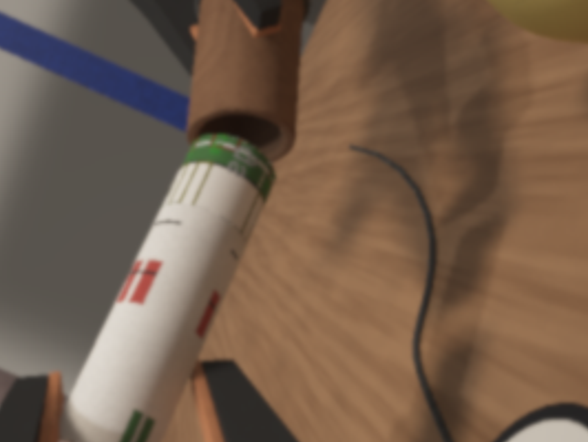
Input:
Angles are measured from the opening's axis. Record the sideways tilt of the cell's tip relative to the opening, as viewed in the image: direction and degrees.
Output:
Right, 17.4°
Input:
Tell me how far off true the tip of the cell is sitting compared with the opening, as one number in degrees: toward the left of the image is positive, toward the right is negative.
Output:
-17.4°
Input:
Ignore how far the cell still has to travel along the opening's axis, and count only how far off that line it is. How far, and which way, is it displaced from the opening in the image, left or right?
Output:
1 mm left
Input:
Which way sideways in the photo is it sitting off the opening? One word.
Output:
left
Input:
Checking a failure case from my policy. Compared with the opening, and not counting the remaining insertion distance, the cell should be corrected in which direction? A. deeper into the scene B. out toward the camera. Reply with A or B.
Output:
A
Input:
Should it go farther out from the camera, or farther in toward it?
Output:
Farther out from the camera, 12 mm.
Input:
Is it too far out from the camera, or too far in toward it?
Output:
Too far in toward the camera, 12 mm.
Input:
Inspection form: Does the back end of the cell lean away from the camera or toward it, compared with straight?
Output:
The back end leans 2.5° toward the camera.
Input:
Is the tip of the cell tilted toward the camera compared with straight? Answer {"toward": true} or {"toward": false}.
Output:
{"toward": false}
